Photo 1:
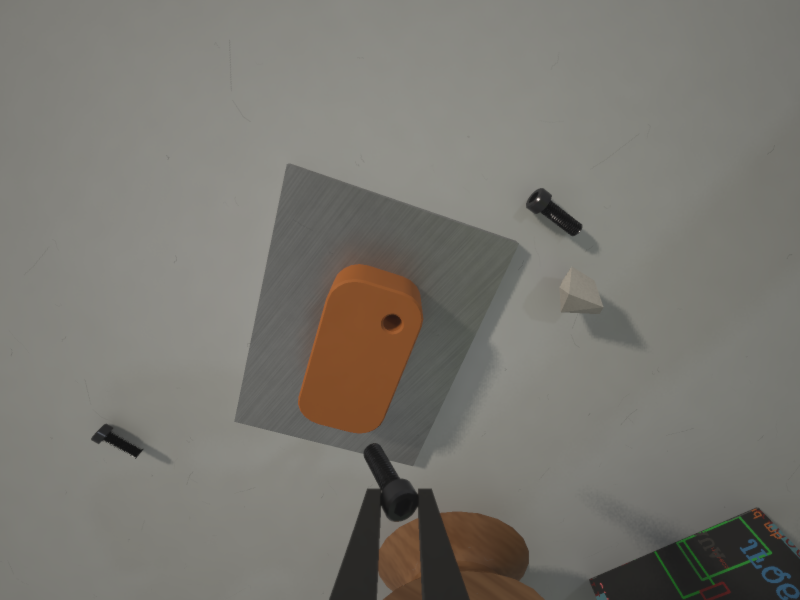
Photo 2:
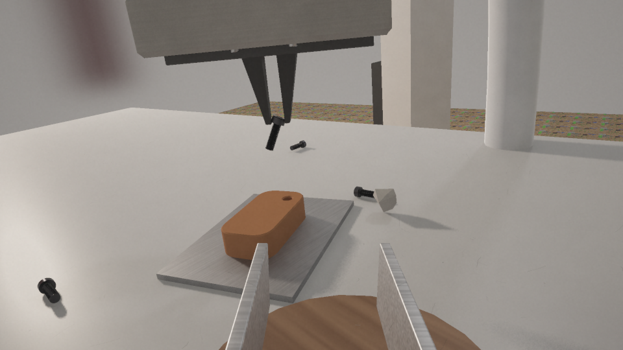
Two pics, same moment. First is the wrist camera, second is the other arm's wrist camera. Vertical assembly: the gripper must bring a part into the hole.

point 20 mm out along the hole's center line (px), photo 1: (391, 351)
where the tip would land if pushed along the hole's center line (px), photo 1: (379, 365)
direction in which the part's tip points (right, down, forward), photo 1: [-0.40, -0.24, 0.88]
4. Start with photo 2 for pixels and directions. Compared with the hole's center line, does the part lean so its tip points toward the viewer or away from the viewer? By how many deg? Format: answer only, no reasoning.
toward, 4°
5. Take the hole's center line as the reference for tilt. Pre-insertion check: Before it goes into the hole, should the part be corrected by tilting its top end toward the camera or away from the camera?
Its top end should be tilted 4° toward the camera.
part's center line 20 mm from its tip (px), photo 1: (398, 498)
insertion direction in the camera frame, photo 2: [0.09, 0.93, 0.34]
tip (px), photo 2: (269, 149)
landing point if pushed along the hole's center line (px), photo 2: (277, 209)
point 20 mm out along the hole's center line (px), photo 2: (284, 173)
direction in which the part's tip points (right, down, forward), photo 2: [-0.32, 0.92, 0.22]
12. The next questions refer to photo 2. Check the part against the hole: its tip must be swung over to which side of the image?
Right
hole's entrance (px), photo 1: (392, 324)
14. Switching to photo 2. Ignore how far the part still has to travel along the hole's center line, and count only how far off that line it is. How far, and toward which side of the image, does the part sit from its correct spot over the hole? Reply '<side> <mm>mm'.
left 8.5mm
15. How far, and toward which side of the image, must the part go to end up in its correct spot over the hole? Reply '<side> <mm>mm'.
right 8.5mm
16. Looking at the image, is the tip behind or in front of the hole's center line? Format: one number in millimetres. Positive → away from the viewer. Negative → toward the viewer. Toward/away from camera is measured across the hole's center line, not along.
-18.3
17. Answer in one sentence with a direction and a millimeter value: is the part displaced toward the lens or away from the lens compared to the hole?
It is displaced 18.3 mm toward the lens.
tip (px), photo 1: (372, 451)
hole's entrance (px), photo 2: (287, 198)
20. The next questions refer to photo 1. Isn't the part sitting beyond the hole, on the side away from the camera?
Yes
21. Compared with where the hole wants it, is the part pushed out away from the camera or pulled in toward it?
Pushed out
